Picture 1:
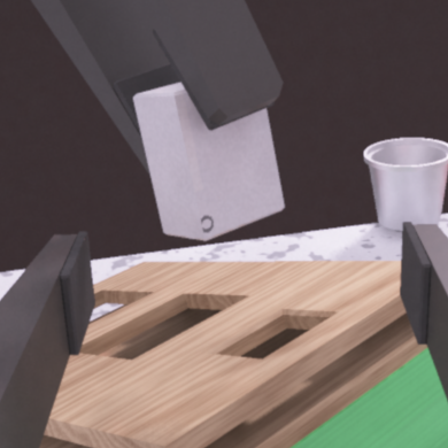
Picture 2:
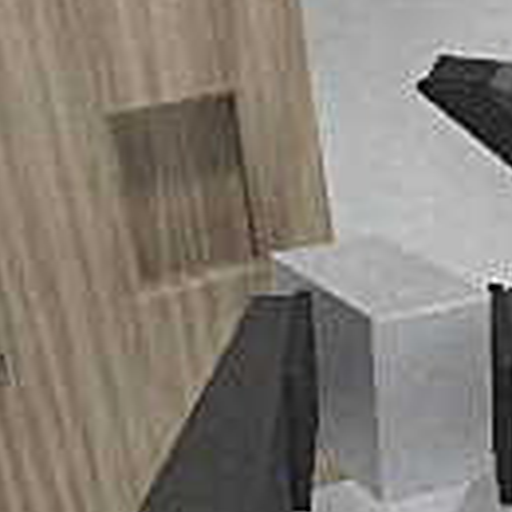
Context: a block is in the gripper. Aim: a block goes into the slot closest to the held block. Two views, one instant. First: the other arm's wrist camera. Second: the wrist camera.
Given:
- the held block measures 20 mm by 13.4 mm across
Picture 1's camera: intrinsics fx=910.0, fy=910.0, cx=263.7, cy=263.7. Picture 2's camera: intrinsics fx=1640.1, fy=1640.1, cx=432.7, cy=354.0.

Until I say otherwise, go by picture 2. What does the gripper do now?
Swing the block's tail end 5° left, pivoting on its leading end. Turn it 5° counterclockwise, as seen from its tail end. Move the block 8.2 mm left and 9.3 mm toward the top of the picture. Then slide it straight in.
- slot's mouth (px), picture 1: (272, 332)
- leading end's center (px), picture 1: (225, 222)
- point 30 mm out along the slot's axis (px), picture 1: (235, 199)
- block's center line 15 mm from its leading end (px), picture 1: (209, 147)
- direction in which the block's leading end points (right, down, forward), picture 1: [0.18, 0.94, 0.30]
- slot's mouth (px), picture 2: (190, 194)
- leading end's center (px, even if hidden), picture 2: (327, 326)
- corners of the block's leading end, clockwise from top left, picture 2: (271, 256), (370, 238), (379, 391), (283, 413)
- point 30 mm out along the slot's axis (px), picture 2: (260, 261)
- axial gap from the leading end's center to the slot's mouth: 28.3 mm
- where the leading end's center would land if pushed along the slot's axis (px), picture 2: (255, 258)
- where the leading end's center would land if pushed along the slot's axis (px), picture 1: (262, 354)

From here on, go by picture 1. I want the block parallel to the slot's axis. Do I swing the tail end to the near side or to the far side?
far side

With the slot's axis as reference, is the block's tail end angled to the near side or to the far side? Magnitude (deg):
near side, 3°
